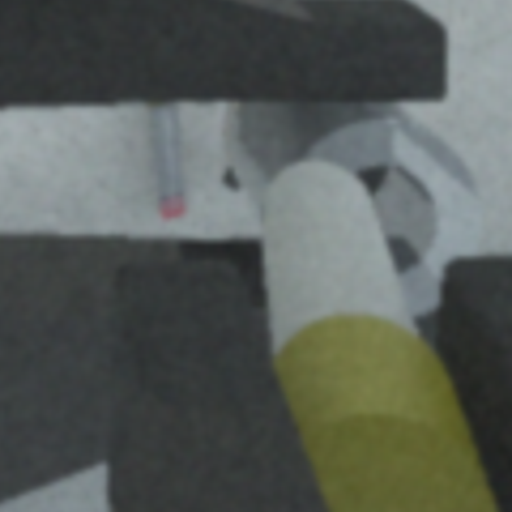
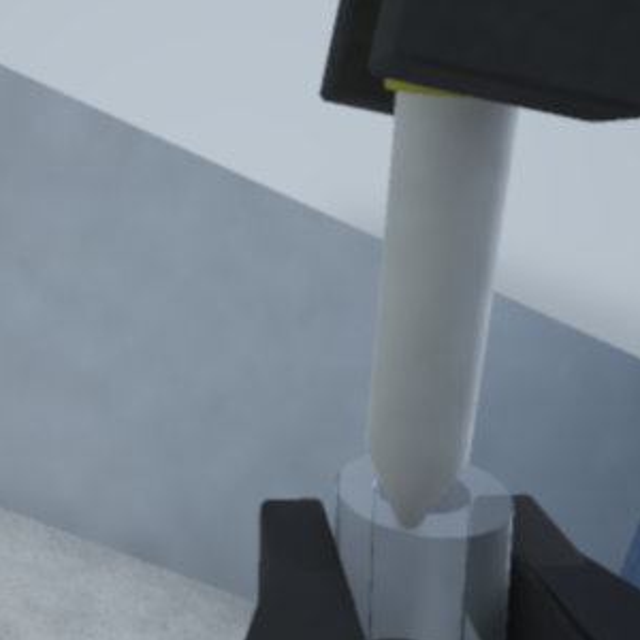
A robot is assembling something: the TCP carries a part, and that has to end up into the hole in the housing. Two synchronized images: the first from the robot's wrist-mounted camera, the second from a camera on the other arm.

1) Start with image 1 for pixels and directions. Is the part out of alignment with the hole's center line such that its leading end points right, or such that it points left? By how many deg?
Right, 10.3°
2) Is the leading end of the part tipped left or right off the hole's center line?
Right
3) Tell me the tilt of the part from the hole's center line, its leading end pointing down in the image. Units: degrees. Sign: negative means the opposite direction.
-0.4
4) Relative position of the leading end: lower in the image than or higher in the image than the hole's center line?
Higher
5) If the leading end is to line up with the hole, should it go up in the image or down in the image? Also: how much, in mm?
Down, 3.8 mm
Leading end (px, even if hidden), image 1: [310, 184]
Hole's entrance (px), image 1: [382, 220]
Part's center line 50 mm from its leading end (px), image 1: [367, 446]
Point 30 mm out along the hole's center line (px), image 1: [501, 356]
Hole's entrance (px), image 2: [421, 488]
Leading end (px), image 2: [407, 520]
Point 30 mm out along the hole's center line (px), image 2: [431, 234]
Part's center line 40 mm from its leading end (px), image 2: [451, 147]
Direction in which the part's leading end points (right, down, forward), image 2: [-0.02, 0.95, 0.31]
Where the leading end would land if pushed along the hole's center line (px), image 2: [407, 524]
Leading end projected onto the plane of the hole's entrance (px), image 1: [309, 183]
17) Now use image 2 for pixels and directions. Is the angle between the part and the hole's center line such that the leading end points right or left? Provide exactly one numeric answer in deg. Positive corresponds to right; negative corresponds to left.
-3.6
